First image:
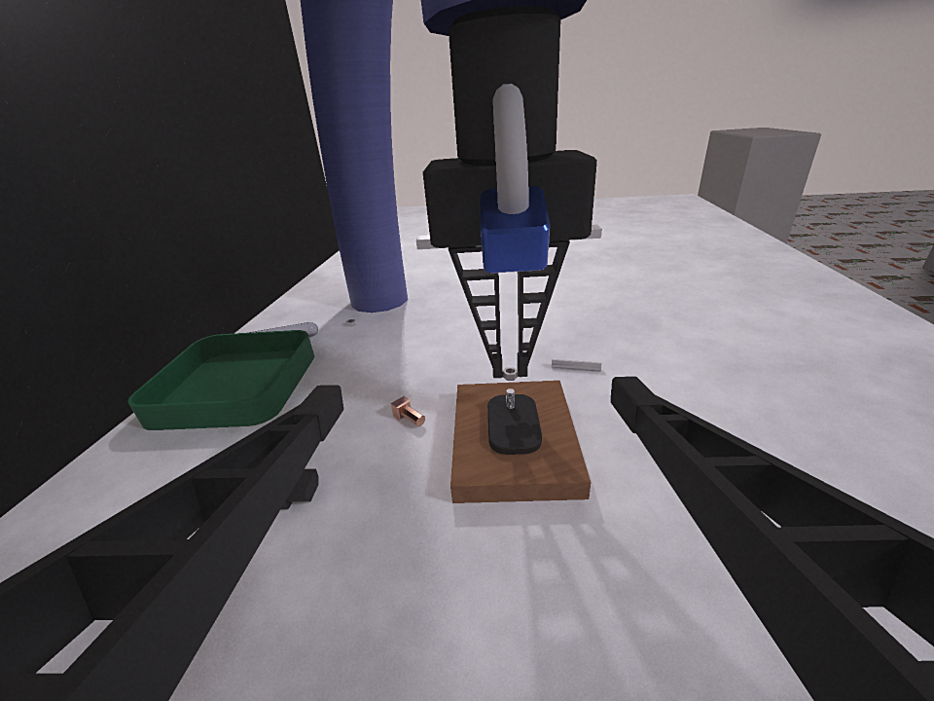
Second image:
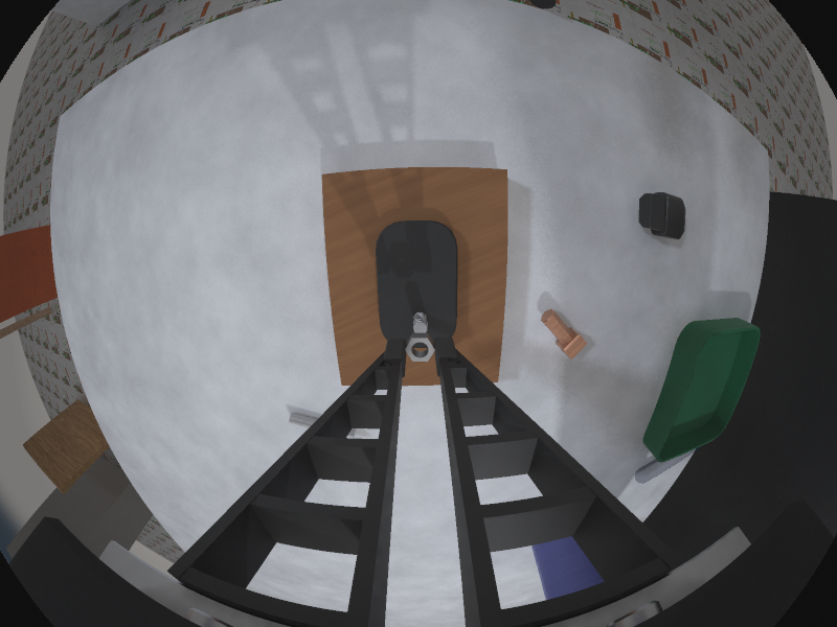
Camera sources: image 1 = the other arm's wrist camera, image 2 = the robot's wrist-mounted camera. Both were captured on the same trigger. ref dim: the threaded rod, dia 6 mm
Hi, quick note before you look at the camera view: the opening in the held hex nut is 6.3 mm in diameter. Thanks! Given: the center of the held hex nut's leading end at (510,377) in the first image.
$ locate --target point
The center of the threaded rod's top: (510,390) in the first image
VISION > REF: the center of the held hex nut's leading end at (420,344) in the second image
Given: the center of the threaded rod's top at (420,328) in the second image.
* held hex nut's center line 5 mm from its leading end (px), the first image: (510,371)
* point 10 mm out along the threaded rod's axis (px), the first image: (510,379)
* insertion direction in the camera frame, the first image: [0.07, 0.86, 0.50]
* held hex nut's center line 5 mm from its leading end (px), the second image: (420,349)
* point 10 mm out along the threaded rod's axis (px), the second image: (420,338)
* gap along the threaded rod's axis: 10.5 mm
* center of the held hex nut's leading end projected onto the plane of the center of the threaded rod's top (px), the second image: (420,333)
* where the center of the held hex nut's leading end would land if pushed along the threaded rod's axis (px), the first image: (510,389)
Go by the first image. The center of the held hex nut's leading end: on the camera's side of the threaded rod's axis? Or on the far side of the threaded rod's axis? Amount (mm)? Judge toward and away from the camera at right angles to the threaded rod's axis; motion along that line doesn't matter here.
far side, 2.3 mm
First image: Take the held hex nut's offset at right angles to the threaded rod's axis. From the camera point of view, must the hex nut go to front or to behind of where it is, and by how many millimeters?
To front, 2.3 mm
